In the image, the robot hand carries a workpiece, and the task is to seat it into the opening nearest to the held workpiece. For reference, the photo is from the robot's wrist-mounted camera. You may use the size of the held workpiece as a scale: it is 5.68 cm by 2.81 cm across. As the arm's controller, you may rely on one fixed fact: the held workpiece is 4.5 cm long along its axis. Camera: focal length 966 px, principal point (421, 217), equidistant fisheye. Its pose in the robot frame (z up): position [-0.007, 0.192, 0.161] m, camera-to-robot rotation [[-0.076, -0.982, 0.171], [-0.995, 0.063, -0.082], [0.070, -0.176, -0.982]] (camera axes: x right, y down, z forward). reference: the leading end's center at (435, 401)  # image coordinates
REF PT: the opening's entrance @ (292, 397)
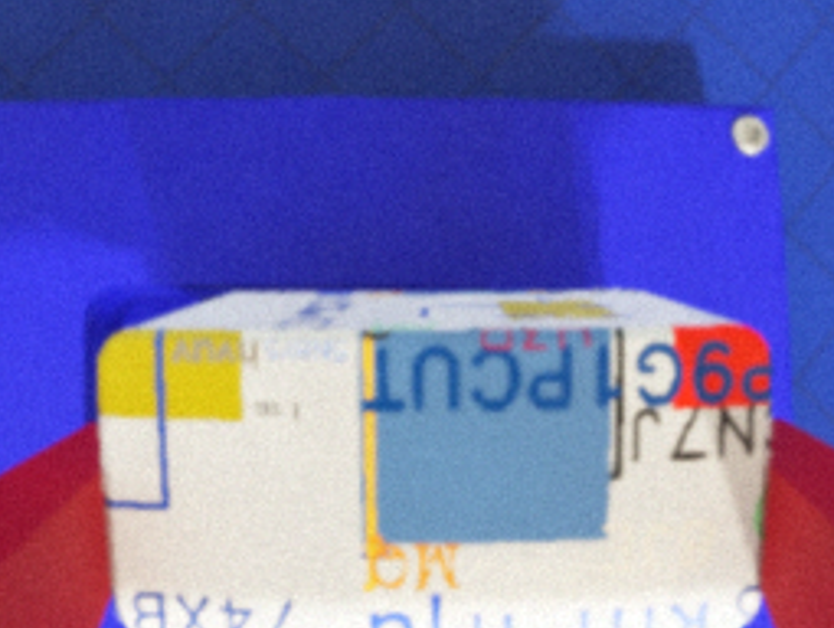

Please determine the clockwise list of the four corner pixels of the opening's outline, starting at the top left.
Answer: (84, 283), (506, 283), (509, 506), (83, 504)
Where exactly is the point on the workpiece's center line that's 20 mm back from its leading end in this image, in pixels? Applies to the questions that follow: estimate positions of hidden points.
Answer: (435, 435)
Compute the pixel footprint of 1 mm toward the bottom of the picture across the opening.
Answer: 7.2
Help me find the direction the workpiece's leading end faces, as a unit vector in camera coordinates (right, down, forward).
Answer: [0.01, 0.01, 1.00]
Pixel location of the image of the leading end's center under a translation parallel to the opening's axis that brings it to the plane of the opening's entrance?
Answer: (428, 400)
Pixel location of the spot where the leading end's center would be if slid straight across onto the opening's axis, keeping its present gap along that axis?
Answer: (286, 398)
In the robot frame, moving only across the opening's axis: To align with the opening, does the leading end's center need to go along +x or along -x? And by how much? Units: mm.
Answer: 2 mm +x
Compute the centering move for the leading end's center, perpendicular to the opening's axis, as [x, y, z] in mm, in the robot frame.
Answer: [1.7, 18.8, 0.0]
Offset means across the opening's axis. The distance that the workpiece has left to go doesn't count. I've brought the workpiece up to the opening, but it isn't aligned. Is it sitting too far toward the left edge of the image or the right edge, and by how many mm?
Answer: The right edge, 19 mm
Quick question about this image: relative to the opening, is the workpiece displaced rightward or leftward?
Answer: It's displaced rightward.
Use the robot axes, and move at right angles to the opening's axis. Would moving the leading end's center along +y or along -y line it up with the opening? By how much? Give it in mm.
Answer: 19 mm +y
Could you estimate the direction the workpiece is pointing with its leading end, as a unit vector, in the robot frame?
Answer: [0.16, -0.09, -0.98]
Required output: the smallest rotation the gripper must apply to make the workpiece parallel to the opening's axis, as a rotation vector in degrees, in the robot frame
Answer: [5, 9, 0]
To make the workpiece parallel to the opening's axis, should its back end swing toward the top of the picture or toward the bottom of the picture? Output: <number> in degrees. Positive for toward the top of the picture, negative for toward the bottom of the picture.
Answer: 10
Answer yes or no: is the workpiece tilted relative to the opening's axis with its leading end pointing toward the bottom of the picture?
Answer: No
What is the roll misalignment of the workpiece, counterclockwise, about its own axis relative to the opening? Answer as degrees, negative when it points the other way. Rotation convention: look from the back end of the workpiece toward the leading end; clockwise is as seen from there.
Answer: 0
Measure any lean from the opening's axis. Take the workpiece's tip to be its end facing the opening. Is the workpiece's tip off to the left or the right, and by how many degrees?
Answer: The right, 5°
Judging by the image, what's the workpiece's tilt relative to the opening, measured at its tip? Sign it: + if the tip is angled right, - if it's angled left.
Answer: 5°
